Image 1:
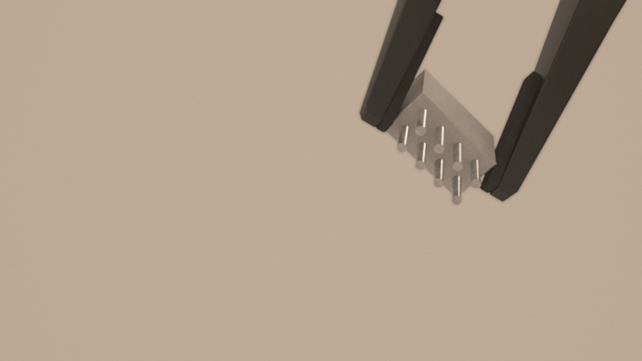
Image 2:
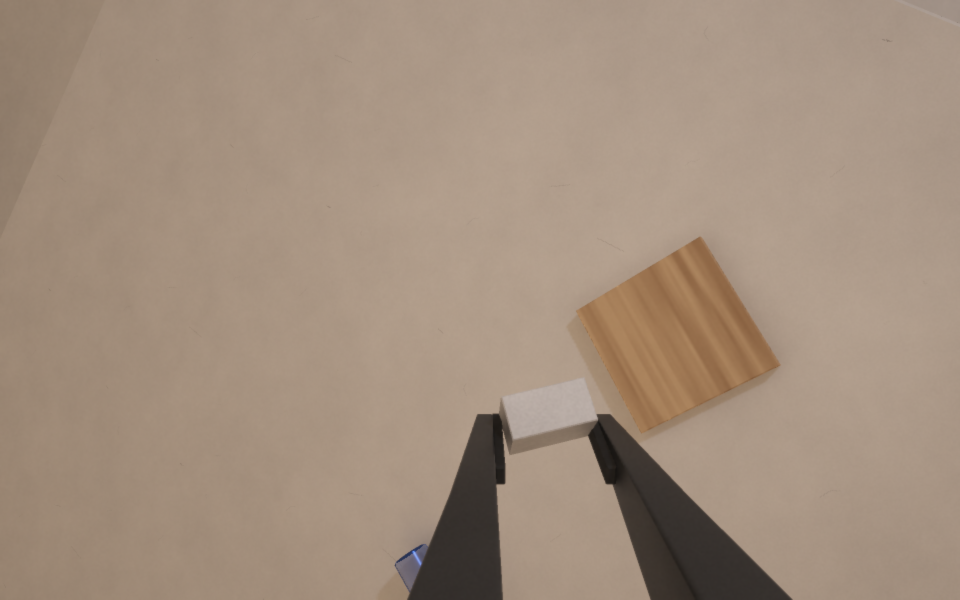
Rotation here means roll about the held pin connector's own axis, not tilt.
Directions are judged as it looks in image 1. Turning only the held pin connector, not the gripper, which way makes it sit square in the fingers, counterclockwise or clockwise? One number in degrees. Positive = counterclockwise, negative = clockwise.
14
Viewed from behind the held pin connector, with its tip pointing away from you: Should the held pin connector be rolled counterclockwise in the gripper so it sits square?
no
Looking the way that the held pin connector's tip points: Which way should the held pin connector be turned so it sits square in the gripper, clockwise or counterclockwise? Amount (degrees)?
14° clockwise
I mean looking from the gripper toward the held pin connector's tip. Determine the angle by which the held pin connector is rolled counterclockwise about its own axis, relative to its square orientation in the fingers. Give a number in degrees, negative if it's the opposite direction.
14
